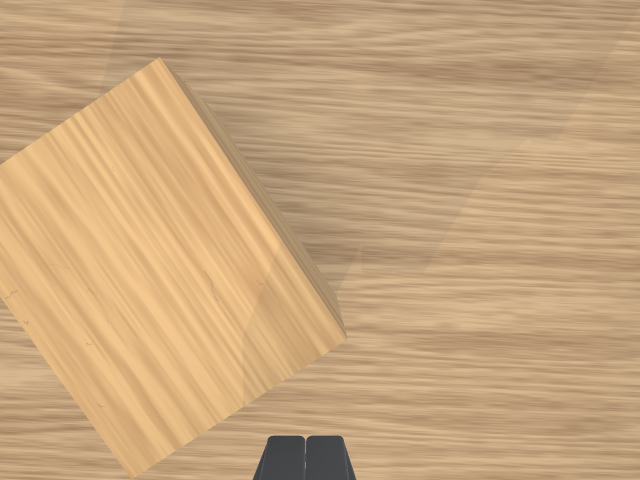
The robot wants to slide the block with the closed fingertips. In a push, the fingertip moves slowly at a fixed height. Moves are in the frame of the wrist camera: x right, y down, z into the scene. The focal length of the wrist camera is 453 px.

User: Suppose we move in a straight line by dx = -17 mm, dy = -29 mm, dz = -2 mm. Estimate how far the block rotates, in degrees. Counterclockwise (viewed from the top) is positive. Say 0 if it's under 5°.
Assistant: 0
